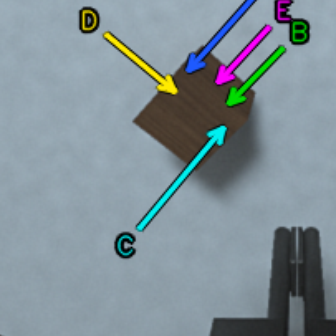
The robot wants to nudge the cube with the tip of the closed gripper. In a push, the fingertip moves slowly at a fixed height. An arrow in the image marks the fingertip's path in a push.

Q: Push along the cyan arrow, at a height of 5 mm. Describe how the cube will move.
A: It slides, and turns counterclockwise by about 40° (seen from above).
